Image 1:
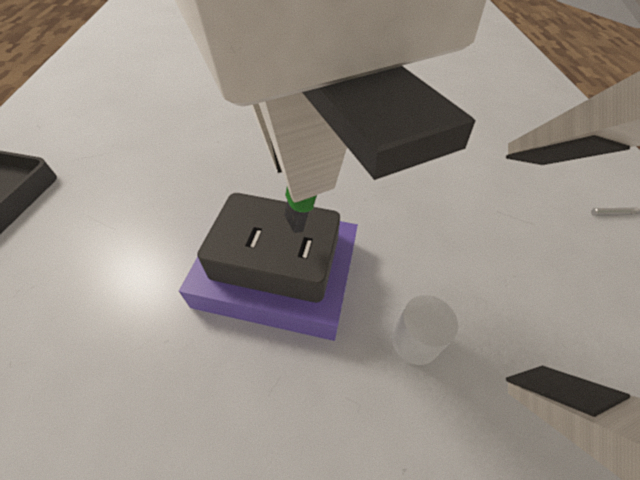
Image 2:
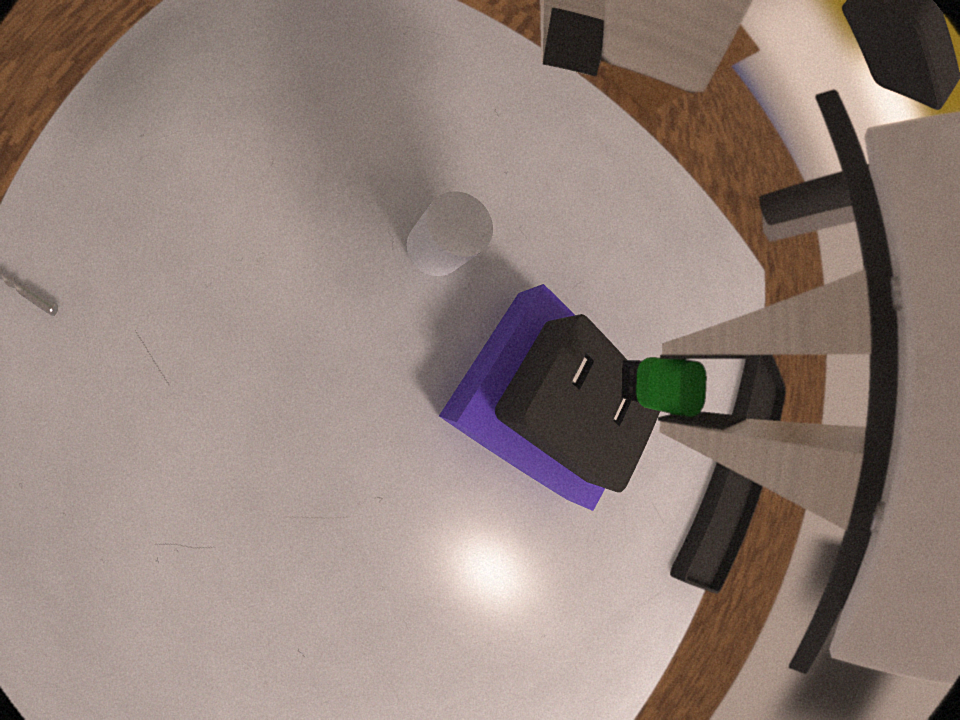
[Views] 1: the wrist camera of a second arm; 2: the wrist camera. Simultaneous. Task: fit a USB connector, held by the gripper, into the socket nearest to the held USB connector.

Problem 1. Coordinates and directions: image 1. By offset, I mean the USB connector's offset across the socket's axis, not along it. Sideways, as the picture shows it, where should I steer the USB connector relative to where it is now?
Further right
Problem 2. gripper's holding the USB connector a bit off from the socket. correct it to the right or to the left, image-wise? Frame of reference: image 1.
to the right
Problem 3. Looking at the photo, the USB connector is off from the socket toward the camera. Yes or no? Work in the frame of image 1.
No
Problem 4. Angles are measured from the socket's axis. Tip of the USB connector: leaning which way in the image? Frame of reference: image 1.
Left
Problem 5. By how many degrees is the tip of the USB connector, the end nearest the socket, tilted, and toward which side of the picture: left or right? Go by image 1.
13° to the left
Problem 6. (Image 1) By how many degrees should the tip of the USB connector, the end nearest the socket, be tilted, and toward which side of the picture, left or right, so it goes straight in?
13° to the right
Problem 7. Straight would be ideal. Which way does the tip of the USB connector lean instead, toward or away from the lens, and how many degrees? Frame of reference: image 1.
Toward the lens, 9°
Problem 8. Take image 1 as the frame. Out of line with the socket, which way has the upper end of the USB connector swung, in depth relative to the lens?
Away from the lens
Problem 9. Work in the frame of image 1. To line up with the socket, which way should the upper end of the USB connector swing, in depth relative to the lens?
Toward the lens
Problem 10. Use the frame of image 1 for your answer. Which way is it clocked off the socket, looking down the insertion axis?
Counterclockwise
